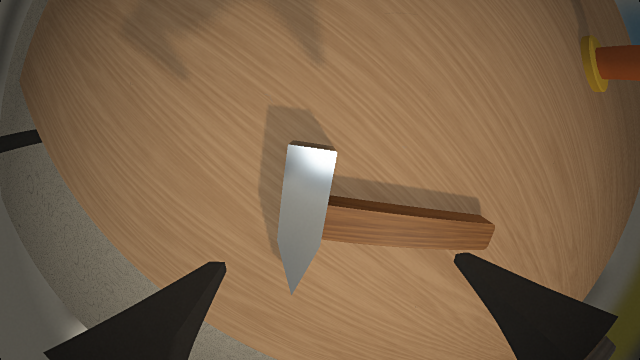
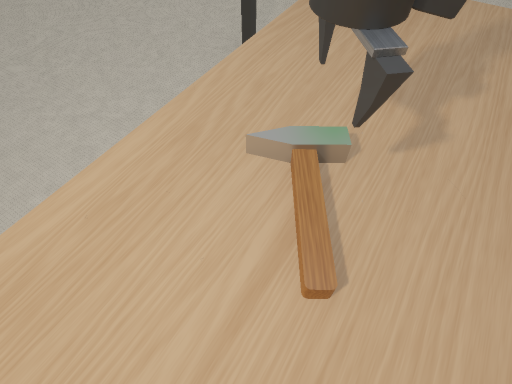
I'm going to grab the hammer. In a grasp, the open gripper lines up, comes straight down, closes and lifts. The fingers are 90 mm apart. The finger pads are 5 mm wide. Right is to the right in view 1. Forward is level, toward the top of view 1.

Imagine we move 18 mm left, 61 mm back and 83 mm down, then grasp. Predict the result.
It swings in the fingers, since they grip too far from its center of mass.

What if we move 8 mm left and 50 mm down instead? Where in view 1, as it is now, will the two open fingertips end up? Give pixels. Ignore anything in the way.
(243, 213) and (399, 212)

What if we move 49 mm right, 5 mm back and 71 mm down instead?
(338, 209) and (457, 204)
